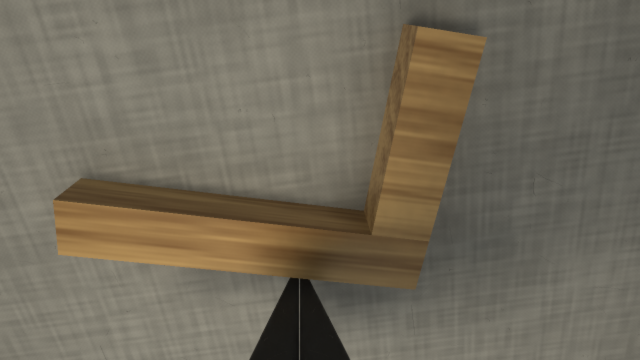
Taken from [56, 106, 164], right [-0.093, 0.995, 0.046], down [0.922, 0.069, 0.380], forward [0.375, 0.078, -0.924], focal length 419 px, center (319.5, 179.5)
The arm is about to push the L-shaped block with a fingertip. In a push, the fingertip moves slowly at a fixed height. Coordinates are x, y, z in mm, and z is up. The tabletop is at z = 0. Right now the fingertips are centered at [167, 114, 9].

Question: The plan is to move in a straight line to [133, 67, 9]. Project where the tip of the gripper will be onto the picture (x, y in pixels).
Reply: [190, 202]

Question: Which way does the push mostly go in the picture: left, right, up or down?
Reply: left

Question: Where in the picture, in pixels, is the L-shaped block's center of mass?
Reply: [305, 201]

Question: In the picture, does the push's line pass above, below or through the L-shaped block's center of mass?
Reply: Below it

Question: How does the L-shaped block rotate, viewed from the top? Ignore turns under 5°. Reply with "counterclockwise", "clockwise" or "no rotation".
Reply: clockwise
